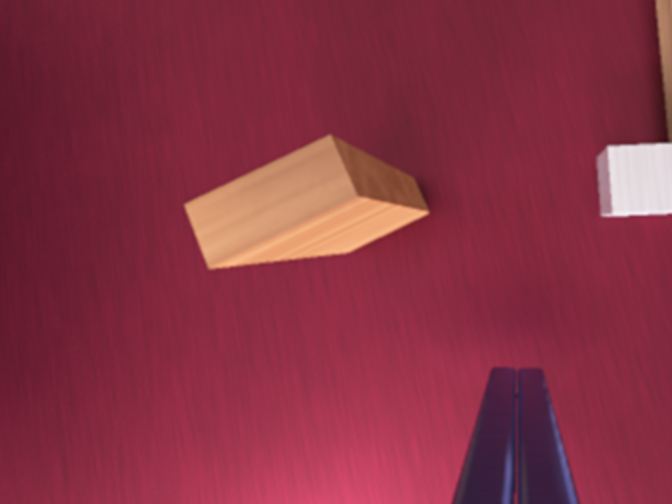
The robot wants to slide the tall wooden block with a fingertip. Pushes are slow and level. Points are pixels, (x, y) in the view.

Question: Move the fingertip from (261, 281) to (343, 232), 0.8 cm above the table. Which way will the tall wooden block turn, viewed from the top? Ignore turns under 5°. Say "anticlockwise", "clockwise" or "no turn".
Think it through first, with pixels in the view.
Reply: In the view, it goes mostly right.
The center of mass is at (341, 209). Projected to the push's height, it's at (375, 214).
The push's line passes through the center of mass.
Pushing right, through the center of mass, slides it with almost no turn.
Answer: no turn
